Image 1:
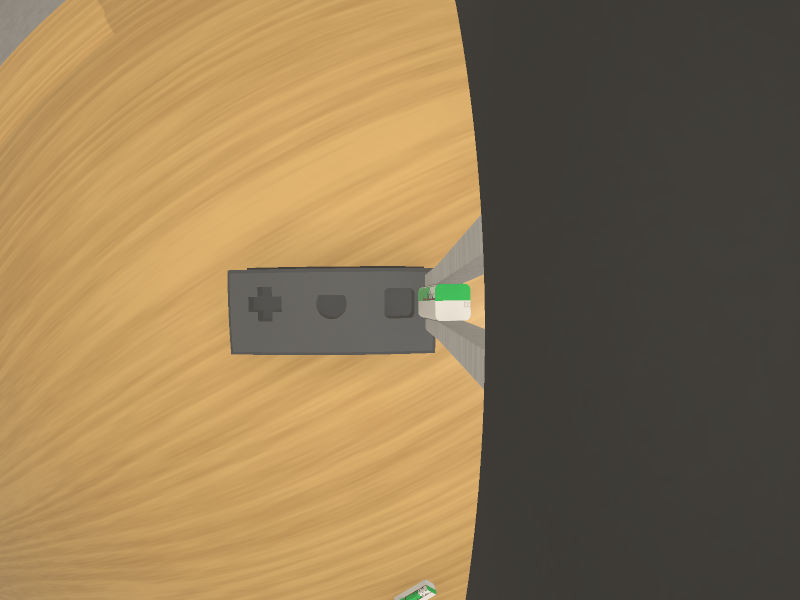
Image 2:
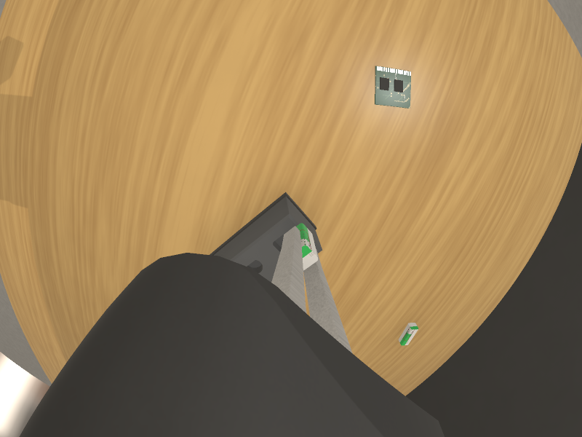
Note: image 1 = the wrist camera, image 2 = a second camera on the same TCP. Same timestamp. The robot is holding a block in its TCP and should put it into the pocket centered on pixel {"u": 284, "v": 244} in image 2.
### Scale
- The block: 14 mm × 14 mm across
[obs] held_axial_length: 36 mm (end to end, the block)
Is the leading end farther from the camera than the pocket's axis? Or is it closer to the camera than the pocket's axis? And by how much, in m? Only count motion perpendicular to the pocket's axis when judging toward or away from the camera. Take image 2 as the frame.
0.0084 m closer
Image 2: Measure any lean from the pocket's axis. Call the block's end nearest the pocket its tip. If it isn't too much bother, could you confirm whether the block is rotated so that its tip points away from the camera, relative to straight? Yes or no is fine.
Yes
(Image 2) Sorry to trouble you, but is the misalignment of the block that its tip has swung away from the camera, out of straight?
Yes
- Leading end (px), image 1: (432, 302)
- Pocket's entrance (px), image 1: (399, 303)
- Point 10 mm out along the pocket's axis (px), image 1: (402, 305)
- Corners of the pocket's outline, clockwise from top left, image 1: (384, 288), (414, 287), (414, 318), (384, 318)
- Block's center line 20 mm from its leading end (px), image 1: (443, 302)
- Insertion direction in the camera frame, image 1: [-0.09, -0.09, 0.99]
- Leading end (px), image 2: (300, 234)
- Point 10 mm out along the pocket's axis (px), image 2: (285, 251)
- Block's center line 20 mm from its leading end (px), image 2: (302, 246)
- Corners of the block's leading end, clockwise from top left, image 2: (287, 233), (301, 221), (313, 235), (299, 246)
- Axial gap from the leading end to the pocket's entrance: 0.0041 m
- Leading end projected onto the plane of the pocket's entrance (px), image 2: (299, 231)
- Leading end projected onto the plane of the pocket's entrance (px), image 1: (430, 301)
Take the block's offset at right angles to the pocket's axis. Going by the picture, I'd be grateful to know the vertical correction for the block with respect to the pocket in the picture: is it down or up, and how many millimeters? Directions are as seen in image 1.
Down, 0.7 mm
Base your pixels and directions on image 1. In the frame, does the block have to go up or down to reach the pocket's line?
It has to go down in the frame.
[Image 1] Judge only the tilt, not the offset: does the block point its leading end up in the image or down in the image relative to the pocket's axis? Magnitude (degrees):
5 degrees down
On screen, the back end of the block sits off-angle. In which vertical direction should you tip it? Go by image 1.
Down
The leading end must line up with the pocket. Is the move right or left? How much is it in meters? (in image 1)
0.0155 m left
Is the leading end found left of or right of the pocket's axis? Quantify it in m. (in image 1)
0.0155 m right
